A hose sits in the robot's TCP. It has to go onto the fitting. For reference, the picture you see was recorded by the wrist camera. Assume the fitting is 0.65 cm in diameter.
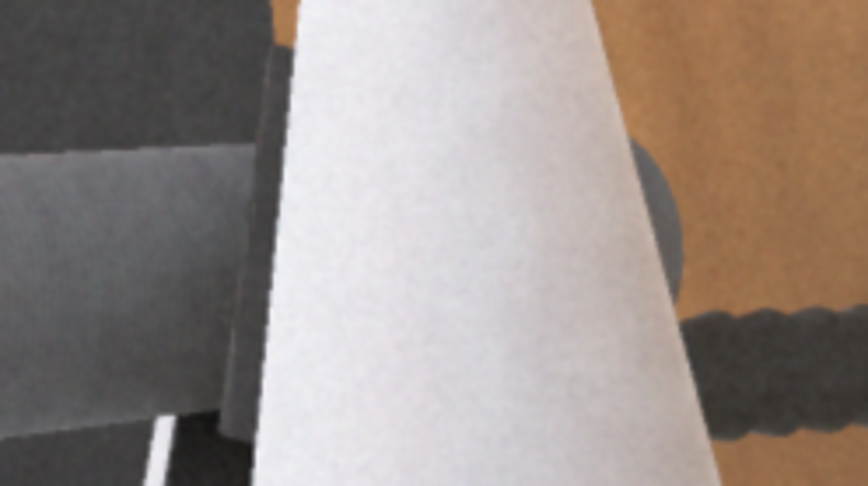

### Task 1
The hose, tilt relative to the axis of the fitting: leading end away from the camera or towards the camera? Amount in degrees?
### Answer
0.3° away

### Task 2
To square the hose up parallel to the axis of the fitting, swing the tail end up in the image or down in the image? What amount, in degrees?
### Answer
3.0° up

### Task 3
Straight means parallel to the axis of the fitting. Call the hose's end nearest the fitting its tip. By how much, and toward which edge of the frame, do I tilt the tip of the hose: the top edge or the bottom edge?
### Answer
3.0° toward the bottom edge

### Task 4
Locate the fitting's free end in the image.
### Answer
[669, 379]

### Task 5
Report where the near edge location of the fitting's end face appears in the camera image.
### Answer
[704, 378]

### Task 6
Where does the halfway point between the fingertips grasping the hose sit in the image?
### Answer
[360, 202]

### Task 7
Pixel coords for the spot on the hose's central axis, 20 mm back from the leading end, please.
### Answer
[283, 269]

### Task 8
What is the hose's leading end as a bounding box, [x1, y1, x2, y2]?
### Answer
[536, 127, 687, 355]

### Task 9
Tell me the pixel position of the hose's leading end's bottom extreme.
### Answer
[621, 355]

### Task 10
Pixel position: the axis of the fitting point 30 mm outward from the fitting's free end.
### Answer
[163, 412]

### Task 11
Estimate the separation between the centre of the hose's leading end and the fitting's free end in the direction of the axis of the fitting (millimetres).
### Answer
4

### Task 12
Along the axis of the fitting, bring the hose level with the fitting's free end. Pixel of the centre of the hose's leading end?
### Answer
[665, 239]

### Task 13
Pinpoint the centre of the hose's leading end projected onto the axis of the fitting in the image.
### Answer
[611, 382]
